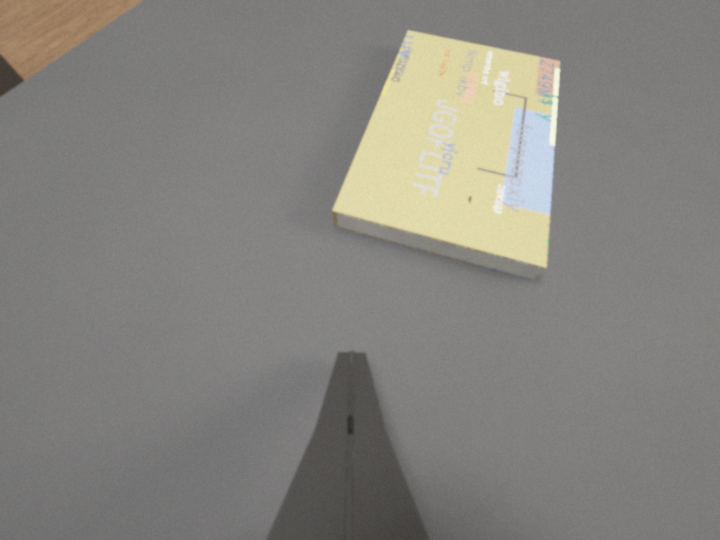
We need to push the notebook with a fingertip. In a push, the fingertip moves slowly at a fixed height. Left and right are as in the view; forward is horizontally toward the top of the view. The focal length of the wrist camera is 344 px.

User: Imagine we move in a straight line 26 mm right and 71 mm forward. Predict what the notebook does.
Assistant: It slides along with almost no turn.
